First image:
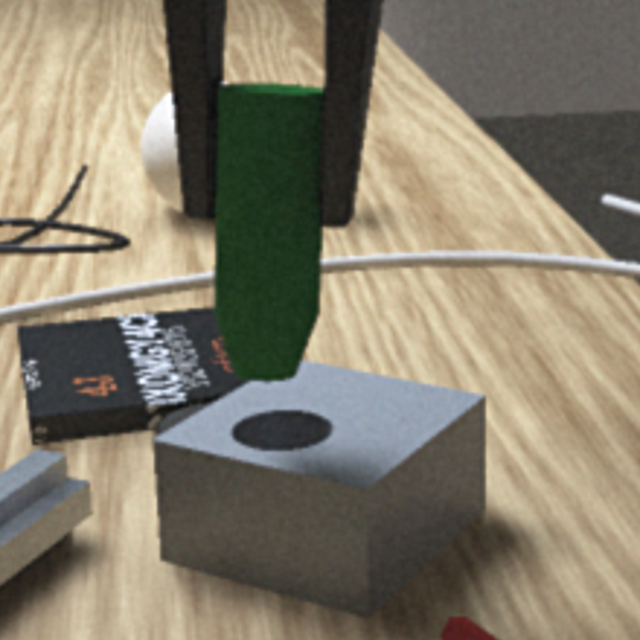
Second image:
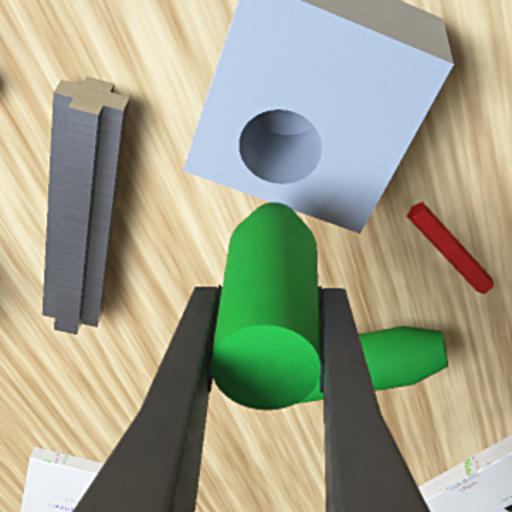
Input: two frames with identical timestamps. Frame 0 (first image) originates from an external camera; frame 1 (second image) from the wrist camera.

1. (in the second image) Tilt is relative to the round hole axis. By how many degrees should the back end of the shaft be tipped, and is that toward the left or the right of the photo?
2°, toward the left.
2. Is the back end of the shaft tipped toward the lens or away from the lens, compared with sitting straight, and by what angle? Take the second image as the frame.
Toward the lens, 6°
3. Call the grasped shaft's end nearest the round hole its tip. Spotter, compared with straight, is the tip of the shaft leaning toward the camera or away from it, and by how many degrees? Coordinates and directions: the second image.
Away from the camera, 6°
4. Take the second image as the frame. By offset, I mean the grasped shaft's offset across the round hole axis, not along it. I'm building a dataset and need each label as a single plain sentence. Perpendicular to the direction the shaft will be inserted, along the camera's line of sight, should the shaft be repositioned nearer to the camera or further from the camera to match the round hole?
It should be repositioned nearer to the camera.
